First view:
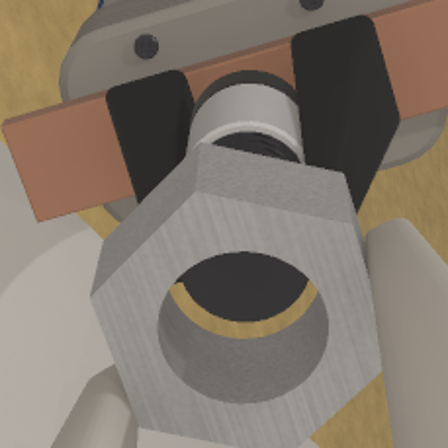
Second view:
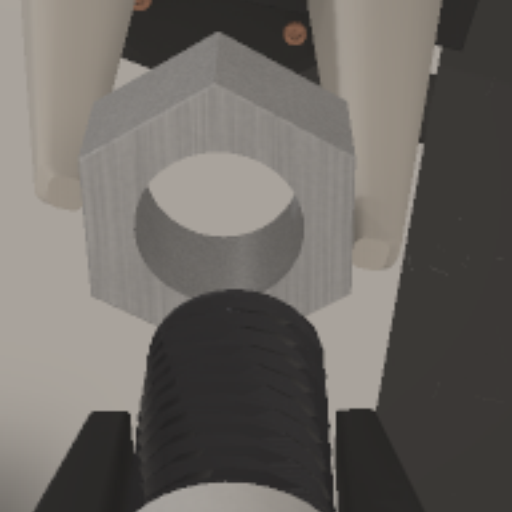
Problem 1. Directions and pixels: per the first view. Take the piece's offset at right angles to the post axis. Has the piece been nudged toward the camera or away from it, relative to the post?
Toward it
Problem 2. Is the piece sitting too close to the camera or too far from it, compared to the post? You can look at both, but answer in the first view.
Too close
